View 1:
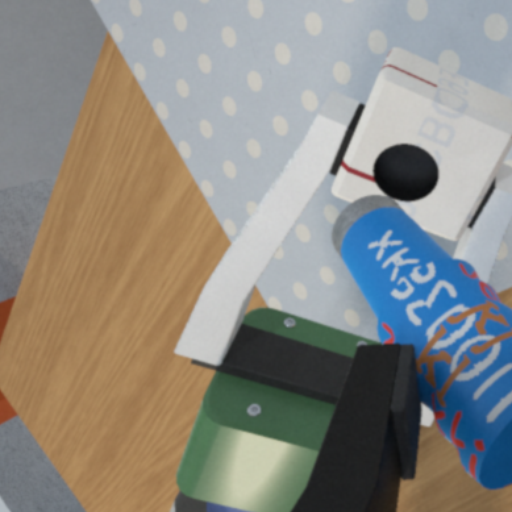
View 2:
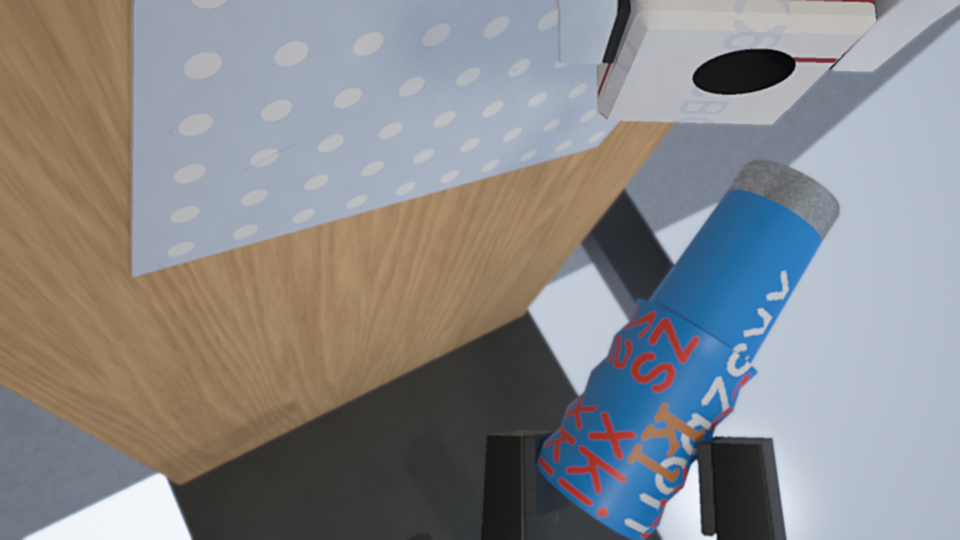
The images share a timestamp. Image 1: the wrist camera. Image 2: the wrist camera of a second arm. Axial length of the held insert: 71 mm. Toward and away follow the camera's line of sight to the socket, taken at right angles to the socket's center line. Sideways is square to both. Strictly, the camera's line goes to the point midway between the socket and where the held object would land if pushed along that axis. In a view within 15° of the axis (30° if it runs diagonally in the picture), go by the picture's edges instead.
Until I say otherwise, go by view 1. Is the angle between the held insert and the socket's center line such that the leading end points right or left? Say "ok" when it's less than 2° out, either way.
left

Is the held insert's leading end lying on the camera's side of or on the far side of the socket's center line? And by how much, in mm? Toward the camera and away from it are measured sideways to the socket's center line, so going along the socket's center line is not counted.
3.8 mm to the far side

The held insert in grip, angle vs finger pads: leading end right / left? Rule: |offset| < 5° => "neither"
left

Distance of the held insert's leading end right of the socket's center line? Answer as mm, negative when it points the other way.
-7.0
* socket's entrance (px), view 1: (406, 173)
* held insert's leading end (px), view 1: (366, 225)
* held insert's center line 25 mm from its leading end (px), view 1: (411, 282)
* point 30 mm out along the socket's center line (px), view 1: (394, 228)
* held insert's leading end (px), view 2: (792, 187)
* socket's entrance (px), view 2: (742, 73)
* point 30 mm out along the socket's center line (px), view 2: (750, 213)
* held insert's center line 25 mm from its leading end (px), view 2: (721, 296)
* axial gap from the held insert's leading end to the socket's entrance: 26.1 mm
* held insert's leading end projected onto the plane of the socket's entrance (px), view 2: (783, 62)
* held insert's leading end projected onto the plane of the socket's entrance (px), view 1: (380, 178)

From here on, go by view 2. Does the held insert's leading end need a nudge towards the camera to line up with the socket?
no

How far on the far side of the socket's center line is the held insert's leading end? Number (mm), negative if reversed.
-2.0
